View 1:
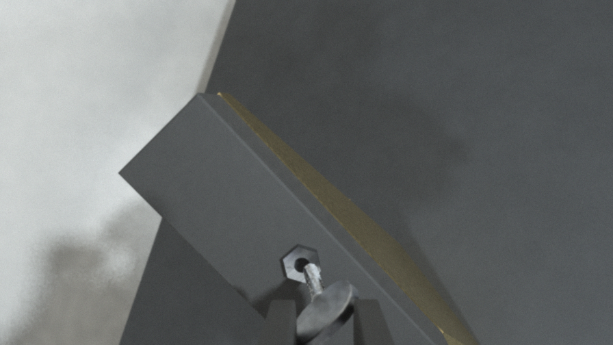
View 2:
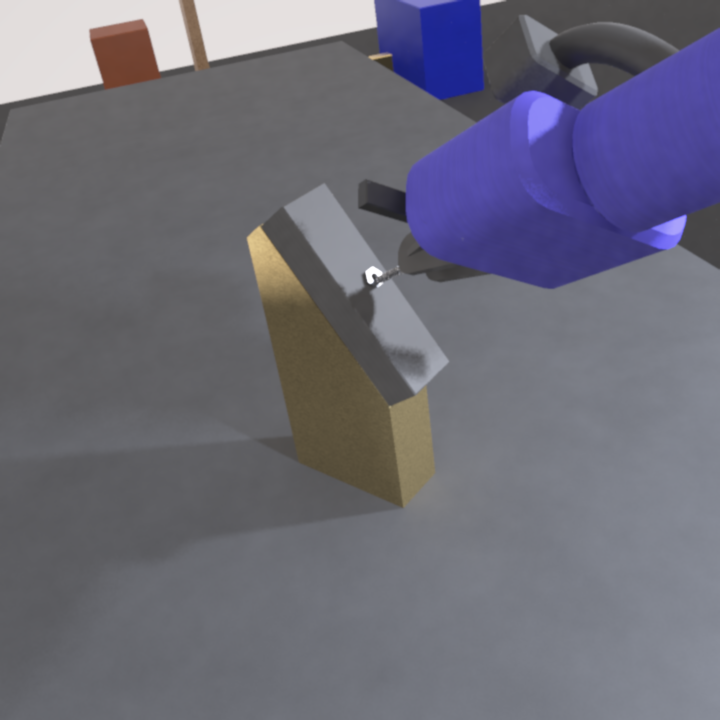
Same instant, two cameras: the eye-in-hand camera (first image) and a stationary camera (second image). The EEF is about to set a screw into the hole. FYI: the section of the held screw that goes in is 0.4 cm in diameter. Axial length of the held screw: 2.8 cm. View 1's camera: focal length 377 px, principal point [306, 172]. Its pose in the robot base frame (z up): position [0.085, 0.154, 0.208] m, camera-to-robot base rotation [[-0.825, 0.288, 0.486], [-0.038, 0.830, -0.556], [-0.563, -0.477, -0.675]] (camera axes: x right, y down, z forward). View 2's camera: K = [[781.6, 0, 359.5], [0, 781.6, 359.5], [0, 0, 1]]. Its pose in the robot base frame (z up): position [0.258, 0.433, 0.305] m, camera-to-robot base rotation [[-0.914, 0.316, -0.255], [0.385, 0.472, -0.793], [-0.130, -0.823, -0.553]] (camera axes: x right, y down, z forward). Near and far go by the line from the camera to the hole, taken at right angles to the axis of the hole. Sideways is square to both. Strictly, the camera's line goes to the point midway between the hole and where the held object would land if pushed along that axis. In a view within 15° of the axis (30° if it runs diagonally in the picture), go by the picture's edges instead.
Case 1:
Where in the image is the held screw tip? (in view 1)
[310, 270]
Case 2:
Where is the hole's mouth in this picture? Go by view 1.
[301, 265]
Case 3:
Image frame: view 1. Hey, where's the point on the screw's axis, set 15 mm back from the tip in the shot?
[319, 297]
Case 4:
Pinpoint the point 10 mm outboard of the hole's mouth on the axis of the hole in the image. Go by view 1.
[300, 282]
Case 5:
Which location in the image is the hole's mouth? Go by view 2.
[374, 277]
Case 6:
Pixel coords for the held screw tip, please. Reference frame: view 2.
[379, 279]
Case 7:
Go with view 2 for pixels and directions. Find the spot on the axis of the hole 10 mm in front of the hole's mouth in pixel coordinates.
[386, 269]
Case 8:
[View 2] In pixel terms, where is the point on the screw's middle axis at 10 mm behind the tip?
[393, 272]
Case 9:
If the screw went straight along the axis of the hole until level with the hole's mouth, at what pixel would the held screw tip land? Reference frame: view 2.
[378, 280]
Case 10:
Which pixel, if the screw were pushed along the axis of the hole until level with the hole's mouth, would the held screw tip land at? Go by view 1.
[310, 269]
